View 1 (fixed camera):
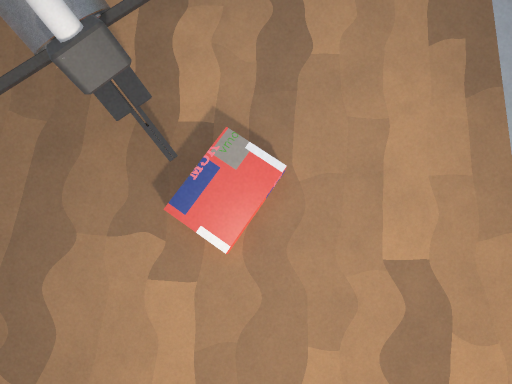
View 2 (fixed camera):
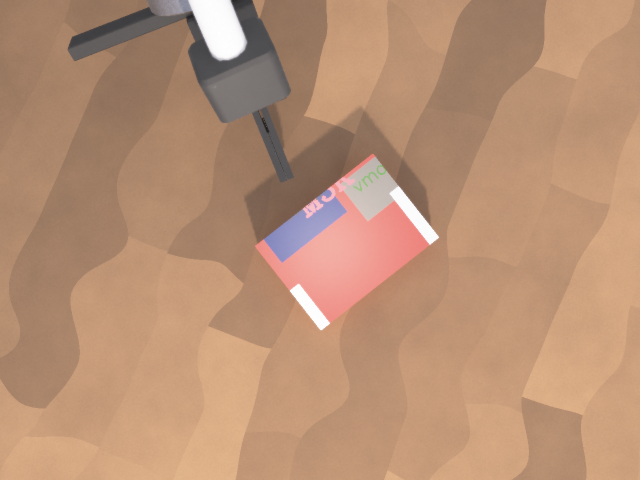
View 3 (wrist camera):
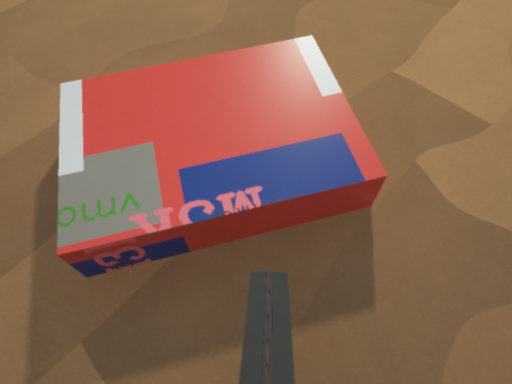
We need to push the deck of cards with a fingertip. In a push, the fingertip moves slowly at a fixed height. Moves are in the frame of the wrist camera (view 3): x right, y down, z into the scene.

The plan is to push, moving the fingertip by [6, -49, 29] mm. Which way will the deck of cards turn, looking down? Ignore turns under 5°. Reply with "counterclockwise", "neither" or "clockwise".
counterclockwise
